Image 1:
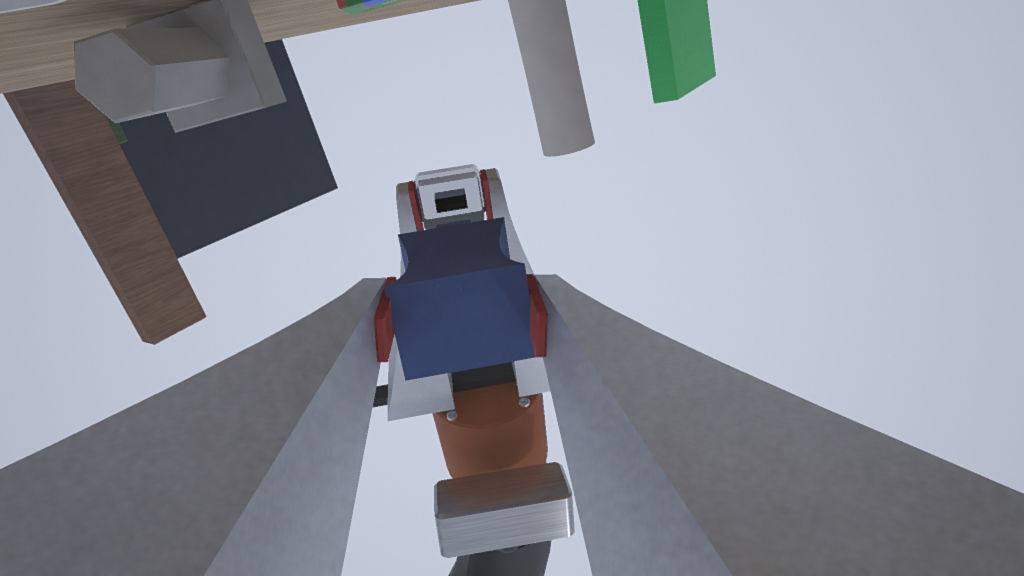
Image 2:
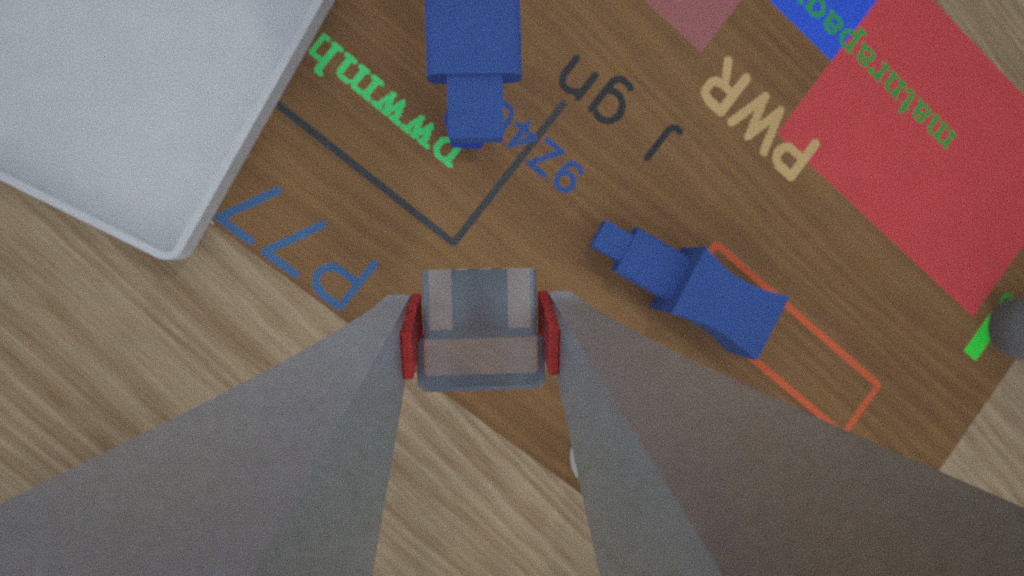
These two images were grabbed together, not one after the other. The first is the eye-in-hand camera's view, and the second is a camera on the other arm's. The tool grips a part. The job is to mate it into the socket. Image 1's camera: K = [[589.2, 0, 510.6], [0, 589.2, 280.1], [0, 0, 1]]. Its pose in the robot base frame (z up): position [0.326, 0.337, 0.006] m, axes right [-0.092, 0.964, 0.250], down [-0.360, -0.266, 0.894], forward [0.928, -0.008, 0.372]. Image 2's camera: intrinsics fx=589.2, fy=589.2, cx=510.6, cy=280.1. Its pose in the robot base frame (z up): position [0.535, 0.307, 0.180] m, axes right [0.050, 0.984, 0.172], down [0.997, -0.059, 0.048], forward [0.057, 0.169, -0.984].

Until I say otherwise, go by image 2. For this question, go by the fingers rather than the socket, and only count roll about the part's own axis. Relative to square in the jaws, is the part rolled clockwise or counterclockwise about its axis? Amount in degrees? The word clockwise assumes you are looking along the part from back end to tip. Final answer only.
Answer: 8° counterclockwise
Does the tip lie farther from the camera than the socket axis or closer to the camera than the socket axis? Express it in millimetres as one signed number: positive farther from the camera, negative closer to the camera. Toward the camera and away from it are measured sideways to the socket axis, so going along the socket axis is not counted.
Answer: -2.7
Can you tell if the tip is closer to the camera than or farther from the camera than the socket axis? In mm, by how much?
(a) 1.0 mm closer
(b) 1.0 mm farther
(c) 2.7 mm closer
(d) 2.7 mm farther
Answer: c
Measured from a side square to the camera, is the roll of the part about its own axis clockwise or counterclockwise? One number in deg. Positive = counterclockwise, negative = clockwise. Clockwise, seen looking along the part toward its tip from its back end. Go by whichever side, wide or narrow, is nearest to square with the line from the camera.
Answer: 0
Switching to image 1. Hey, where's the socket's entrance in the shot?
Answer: (451, 203)
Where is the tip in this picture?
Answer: (454, 228)
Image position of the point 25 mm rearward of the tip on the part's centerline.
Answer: (456, 250)
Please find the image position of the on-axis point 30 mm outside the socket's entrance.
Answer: (453, 223)
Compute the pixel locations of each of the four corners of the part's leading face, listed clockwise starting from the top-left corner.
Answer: (437, 224), (469, 219), (471, 232), (439, 238)
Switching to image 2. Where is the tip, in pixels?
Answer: (476, 140)
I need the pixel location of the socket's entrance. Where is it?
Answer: (479, 269)
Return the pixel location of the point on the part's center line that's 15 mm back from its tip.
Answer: (474, 66)
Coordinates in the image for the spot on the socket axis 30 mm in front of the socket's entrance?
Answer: (476, 126)
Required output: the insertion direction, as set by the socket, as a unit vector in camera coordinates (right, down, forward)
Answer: [0.02, 1.00, 0.03]
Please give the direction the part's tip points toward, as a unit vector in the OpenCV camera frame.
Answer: [0.03, 1.00, 0.03]
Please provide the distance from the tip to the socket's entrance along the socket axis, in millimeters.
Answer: 26.6
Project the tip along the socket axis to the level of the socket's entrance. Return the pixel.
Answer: (479, 269)
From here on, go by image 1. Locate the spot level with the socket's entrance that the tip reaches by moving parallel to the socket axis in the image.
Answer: (452, 210)
